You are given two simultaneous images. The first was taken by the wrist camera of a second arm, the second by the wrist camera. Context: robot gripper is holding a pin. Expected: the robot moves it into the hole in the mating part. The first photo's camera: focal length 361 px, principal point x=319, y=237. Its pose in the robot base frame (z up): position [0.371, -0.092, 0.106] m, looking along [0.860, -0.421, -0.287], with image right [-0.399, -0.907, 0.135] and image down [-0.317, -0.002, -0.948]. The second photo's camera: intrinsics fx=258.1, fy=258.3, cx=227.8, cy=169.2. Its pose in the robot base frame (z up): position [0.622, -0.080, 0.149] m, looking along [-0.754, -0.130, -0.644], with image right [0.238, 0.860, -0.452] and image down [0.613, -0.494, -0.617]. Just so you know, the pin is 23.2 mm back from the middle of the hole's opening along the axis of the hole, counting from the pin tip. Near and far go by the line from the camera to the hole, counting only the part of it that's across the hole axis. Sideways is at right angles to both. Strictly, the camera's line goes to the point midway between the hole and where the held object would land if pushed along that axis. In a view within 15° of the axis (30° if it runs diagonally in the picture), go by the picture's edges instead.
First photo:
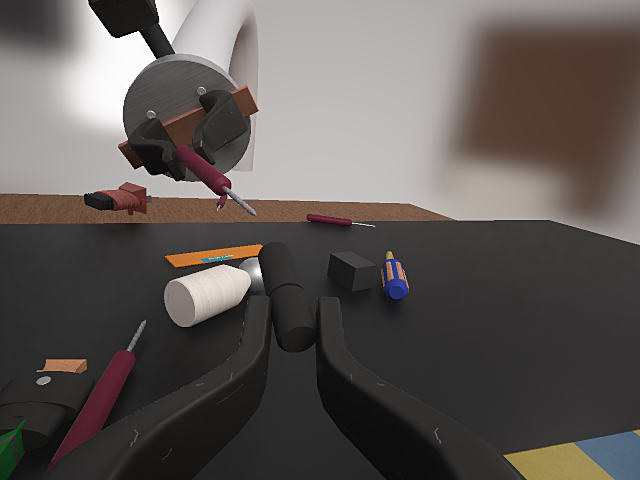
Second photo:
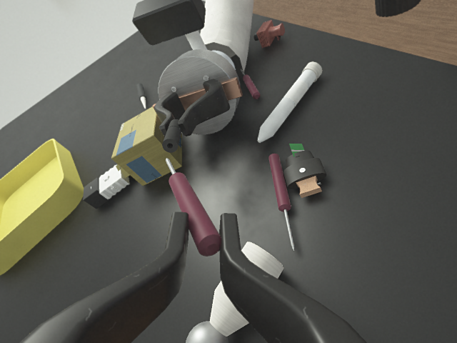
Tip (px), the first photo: x=256, y=215
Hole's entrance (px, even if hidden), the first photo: x=274, y=255
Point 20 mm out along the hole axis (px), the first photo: x=265, y=226
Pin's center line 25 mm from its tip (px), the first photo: x=228, y=191
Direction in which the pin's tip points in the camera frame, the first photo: [0.59, 0.44, -0.68]
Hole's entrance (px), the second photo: x=170, y=145
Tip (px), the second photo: x=166, y=158
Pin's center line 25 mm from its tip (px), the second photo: x=175, y=175
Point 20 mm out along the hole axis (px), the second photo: x=165, y=160
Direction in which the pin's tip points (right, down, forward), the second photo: [-0.38, -0.38, 0.85]
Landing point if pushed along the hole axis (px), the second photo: x=171, y=141
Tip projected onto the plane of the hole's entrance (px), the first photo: x=265, y=249
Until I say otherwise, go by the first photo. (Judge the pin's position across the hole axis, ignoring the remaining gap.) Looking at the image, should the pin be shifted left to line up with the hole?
No
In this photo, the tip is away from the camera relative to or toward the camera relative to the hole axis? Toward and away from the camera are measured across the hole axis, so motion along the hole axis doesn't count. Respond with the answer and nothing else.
Toward
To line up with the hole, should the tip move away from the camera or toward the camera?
Away
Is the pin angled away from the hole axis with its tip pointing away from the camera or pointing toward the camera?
Away
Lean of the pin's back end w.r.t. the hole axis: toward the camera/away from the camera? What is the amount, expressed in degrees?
Toward, 5 degrees
